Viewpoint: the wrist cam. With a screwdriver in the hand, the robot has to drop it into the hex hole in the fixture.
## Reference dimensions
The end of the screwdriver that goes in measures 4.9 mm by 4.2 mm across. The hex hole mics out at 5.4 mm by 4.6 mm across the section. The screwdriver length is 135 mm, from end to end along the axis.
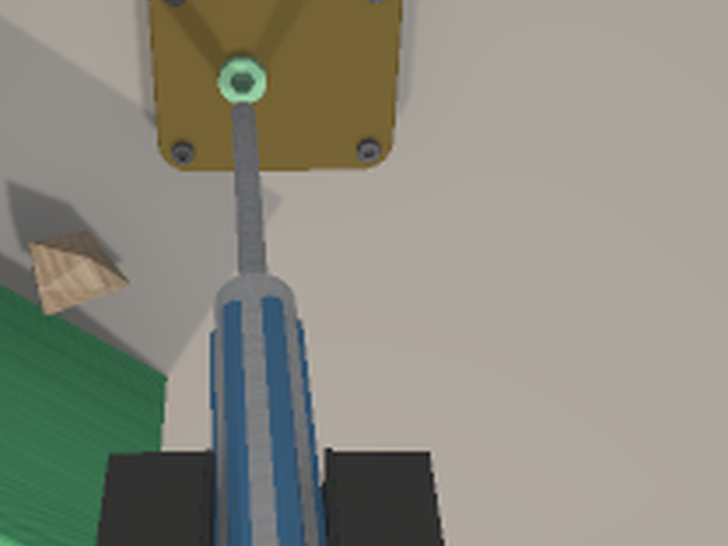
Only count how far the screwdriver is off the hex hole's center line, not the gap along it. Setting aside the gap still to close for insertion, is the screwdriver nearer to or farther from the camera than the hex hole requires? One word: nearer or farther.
farther
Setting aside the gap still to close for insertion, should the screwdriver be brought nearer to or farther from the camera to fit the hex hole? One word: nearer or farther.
nearer
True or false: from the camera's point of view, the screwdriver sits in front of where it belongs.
False
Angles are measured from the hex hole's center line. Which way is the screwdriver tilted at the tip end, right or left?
Left
